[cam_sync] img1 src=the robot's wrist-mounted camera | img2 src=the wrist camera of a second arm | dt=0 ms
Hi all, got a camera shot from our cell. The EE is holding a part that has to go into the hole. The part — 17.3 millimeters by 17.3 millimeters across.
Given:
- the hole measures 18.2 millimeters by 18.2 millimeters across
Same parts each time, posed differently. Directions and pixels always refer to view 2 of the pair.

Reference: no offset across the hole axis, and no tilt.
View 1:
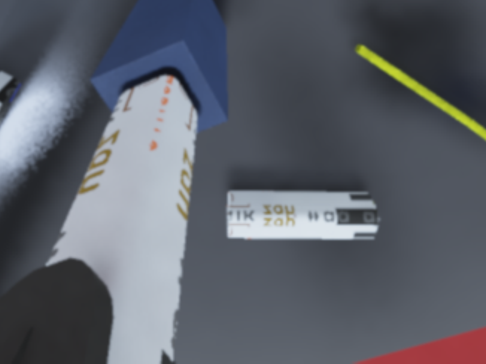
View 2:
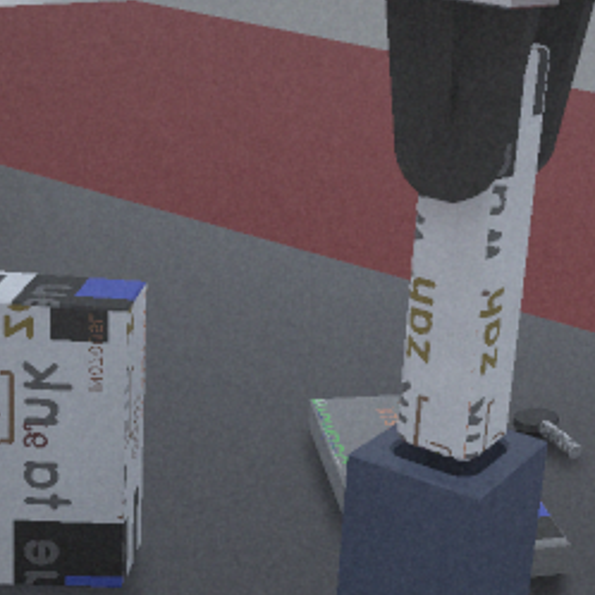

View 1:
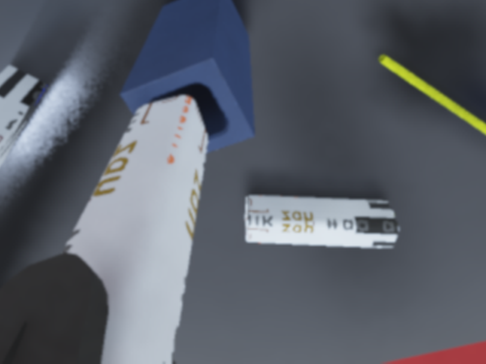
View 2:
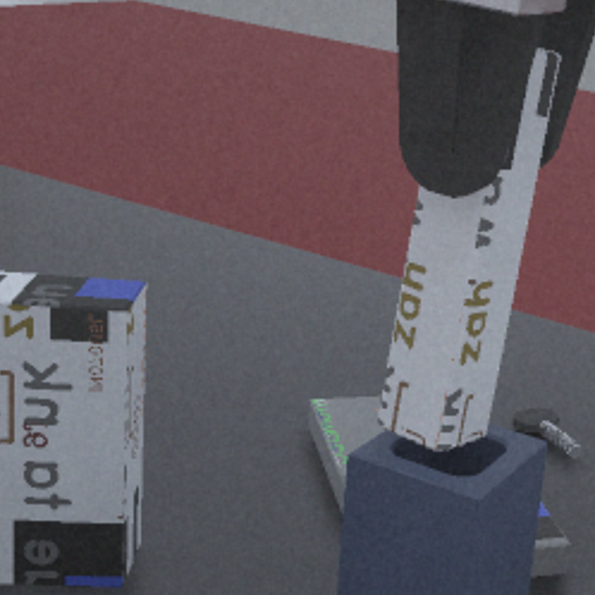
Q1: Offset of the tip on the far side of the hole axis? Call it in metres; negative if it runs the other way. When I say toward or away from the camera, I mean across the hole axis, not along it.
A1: 0.0024

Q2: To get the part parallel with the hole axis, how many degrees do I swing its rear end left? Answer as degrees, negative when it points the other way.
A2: 5

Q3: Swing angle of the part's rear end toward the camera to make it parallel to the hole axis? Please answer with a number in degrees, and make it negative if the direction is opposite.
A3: 5

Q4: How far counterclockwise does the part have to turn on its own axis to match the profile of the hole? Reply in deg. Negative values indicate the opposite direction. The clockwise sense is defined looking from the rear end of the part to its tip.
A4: 7

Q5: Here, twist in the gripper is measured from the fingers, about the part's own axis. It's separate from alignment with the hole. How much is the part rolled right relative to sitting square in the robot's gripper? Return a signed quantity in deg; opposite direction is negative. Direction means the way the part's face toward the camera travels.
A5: -8
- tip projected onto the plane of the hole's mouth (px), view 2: x=431, y=439
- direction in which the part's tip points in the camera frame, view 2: [-0.20, 0.96, 0.18]

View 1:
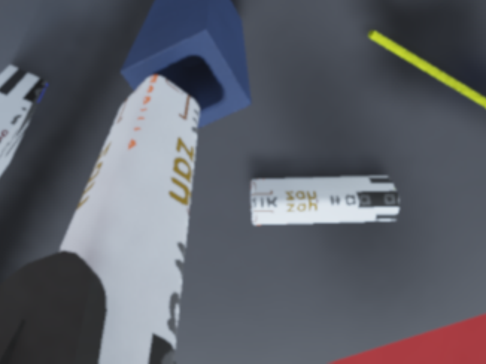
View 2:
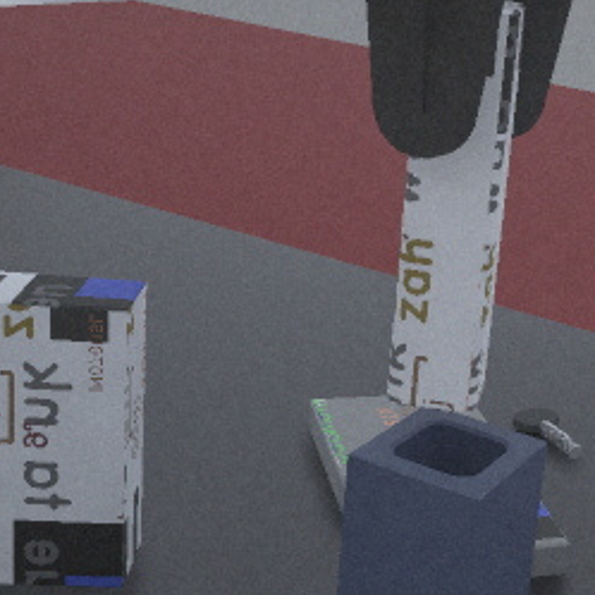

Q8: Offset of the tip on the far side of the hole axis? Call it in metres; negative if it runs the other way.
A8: 0.0054

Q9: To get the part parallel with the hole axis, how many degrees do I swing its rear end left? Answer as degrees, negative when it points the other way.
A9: 0

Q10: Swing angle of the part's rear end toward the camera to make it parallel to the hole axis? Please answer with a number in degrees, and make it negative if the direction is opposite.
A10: 0

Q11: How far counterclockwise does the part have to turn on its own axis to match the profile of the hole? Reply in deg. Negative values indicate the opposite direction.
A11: -20

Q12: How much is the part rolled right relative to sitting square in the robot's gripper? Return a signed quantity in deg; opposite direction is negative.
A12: 24
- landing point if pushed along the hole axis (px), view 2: x=432, y=432
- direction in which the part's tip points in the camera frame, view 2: [-0.13, 0.96, 0.27]

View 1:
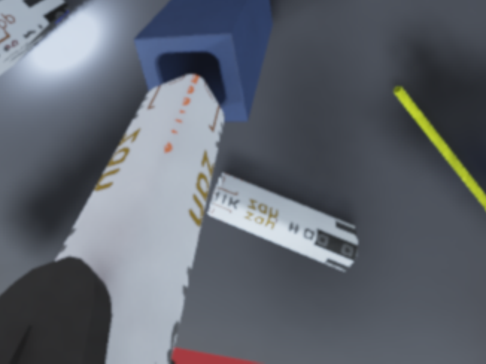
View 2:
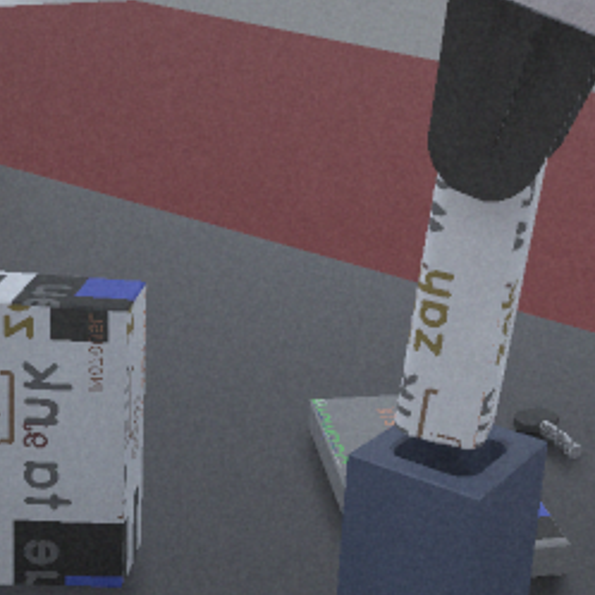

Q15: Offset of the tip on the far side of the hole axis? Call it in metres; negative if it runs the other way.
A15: -0.0030

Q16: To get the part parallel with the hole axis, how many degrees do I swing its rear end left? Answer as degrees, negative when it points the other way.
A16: 4

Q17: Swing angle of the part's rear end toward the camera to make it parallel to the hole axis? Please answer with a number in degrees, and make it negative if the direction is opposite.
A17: -2

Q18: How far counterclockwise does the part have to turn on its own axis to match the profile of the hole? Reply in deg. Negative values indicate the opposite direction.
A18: -18

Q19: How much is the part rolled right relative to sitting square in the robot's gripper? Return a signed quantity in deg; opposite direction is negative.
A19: 3
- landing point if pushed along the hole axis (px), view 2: x=442, y=453
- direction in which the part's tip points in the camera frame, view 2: [-0.20, 0.93, 0.30]
